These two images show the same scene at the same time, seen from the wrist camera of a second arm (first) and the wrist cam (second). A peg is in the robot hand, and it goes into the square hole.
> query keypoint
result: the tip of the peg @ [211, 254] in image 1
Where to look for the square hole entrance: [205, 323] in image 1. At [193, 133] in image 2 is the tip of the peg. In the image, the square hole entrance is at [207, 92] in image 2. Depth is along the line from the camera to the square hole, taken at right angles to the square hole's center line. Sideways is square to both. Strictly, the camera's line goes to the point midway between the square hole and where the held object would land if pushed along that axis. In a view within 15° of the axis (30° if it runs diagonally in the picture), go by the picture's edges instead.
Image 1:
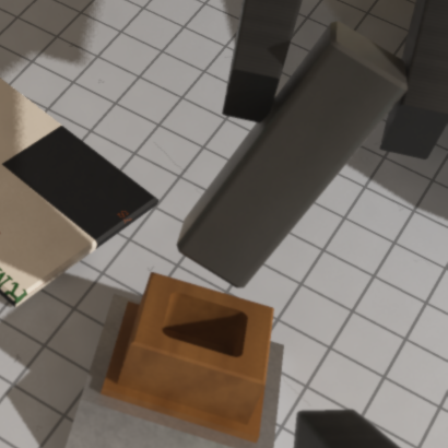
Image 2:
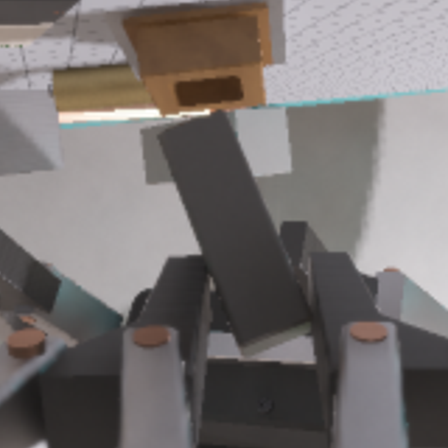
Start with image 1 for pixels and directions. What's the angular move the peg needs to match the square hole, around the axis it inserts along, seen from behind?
3 degrees counterclockwise

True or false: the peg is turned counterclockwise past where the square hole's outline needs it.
False

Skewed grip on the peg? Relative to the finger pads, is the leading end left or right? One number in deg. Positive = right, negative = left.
-20

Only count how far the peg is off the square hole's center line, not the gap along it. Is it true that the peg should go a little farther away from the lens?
No
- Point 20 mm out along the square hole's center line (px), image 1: [246, 218]
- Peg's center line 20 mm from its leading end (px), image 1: [290, 154]
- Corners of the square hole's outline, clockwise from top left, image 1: [171, 290], [248, 313], [241, 359], [160, 334]
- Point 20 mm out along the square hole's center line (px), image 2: [216, 199]
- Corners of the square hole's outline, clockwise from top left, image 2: [166, 83], [239, 75], [244, 100], [177, 107]
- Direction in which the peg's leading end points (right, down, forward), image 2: [-0.37, -0.87, 0.32]
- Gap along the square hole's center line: 9.2 mm
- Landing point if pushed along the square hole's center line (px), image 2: [189, 82]
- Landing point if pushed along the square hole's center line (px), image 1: [194, 300]

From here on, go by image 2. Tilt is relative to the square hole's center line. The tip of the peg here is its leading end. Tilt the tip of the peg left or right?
Right

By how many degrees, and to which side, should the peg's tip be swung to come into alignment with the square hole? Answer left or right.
16 degrees, right
